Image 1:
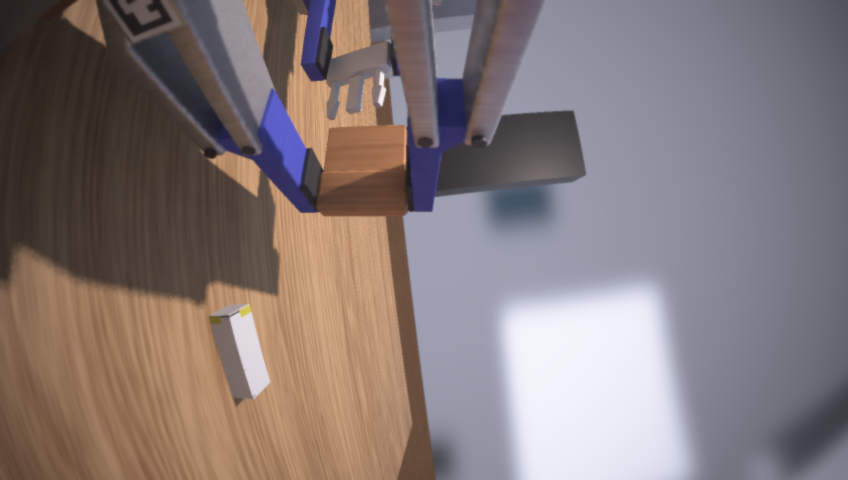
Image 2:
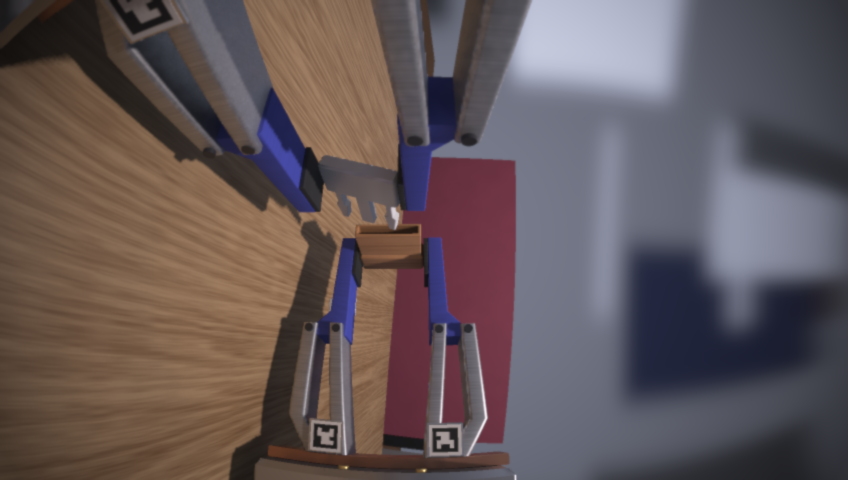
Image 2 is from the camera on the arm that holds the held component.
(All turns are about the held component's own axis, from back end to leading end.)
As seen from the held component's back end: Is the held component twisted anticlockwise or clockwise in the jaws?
clockwise

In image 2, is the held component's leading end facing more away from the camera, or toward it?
away

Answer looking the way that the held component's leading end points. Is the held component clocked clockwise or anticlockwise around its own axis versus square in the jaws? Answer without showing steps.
clockwise

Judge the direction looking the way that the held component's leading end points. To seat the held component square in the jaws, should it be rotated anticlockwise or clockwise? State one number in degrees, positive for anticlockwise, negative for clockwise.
18

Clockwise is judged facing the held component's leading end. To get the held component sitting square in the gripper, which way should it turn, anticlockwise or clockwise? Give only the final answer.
clockwise
